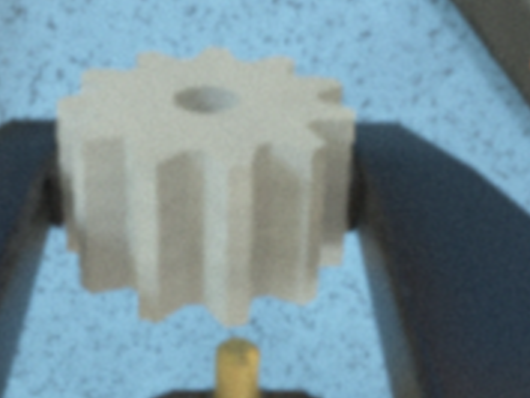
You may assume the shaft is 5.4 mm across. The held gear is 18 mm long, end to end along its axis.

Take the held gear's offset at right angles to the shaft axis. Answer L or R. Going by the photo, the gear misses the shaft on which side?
L
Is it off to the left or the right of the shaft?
left
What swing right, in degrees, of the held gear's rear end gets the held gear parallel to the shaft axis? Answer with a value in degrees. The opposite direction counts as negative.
0
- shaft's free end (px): (237, 345)
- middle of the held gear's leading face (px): (205, 242)
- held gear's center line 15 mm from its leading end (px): (206, 123)
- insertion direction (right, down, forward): [-0.01, 0.91, 0.42]
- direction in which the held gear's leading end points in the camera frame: [-0.01, 0.91, 0.42]
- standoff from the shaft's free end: 14.4 mm
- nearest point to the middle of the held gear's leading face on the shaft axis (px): (240, 242)
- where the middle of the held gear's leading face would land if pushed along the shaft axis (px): (204, 345)
